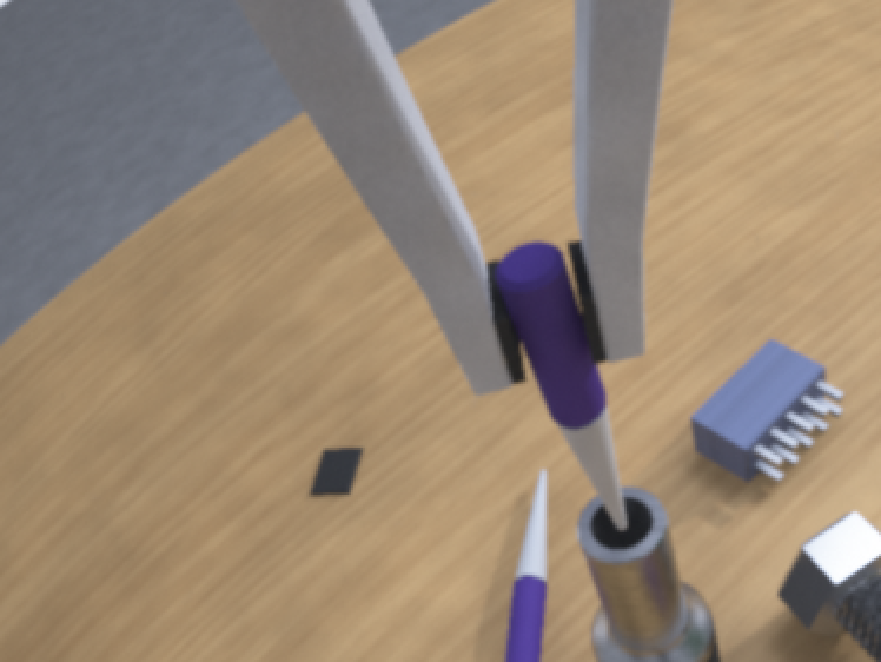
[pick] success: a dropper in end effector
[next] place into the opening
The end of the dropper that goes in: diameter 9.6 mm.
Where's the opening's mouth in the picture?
(621, 523)
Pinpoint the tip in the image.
(622, 525)
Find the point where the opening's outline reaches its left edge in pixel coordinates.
(590, 531)
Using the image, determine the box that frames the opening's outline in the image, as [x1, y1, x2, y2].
[590, 496, 653, 550]
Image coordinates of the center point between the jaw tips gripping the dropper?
(554, 344)
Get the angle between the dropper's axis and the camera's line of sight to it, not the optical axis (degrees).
32°
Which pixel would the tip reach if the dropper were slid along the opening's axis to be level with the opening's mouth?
(625, 536)
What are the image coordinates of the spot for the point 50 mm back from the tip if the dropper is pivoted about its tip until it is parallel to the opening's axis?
(577, 359)
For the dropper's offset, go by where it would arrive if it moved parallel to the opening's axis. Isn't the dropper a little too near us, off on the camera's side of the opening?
Yes
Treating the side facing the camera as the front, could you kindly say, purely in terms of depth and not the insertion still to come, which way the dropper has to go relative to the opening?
Toward the back
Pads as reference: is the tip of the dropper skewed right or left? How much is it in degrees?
Right, 3°
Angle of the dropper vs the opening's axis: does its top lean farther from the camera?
No
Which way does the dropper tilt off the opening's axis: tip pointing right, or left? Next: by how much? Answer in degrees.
Right, 3°
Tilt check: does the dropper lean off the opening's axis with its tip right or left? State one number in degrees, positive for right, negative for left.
+3
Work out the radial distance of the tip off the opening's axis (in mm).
4 mm
